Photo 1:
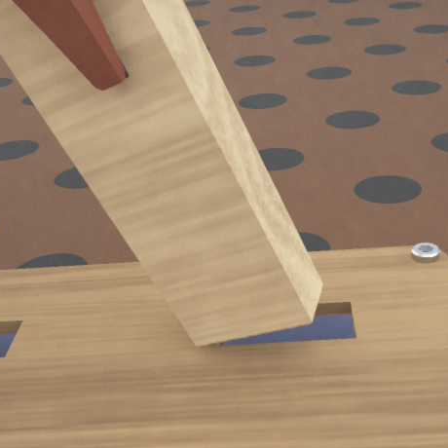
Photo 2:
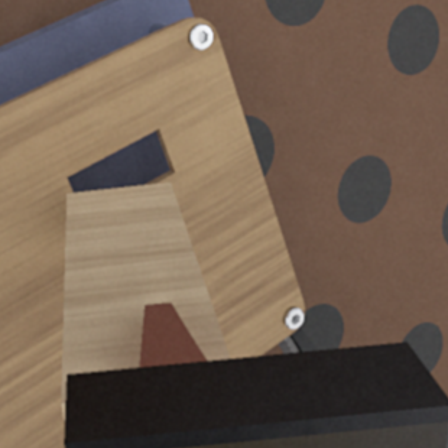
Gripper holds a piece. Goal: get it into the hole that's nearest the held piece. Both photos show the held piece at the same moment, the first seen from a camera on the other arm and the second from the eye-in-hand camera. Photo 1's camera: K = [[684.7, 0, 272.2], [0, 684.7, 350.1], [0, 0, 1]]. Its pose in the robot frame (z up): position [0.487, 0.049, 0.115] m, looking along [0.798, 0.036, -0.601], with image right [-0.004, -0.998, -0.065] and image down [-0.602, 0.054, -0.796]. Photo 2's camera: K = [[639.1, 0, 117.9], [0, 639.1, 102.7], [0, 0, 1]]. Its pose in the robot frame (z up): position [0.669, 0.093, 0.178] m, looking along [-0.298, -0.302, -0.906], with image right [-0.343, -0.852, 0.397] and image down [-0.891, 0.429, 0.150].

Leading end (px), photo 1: (261, 320)
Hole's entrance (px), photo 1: (287, 322)
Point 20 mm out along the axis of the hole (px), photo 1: (282, 236)
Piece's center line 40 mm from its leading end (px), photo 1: (157, 140)
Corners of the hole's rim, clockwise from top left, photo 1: (223, 308), (350, 301), (356, 338), (220, 345)
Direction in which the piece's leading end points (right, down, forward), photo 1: [0.42, 0.72, 0.56]
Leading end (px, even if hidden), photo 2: (120, 207)
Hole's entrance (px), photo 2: (123, 175)
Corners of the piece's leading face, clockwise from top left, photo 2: (72, 195), (165, 185), (167, 218), (76, 228)
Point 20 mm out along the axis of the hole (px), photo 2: (158, 197)
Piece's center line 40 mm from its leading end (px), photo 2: (135, 304)
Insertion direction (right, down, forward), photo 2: [-0.40, -0.15, 0.91]
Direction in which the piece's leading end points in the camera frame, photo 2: [-0.07, -0.30, 0.95]
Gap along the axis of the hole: 4.6 mm
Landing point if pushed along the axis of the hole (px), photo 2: (113, 201)
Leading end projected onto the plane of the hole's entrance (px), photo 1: (263, 339)
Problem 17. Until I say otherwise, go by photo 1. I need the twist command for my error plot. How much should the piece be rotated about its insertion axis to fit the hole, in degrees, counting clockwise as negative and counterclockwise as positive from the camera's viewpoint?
15°
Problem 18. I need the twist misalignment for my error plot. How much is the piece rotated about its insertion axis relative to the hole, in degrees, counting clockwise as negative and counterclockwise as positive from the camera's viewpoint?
-15°
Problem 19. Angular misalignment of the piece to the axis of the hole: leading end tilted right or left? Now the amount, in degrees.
Right, 21 degrees
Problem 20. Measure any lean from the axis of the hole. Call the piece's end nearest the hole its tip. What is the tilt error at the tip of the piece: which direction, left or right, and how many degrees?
Right, 21°
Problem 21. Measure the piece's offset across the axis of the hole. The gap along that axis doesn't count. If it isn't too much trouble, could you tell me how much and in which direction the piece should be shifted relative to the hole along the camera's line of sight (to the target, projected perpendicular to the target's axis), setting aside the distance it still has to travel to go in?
5.0 mm away from the camera
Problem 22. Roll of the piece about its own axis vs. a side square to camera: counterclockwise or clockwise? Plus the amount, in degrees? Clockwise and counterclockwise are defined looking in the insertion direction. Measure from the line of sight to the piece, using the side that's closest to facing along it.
Clockwise, 32 degrees
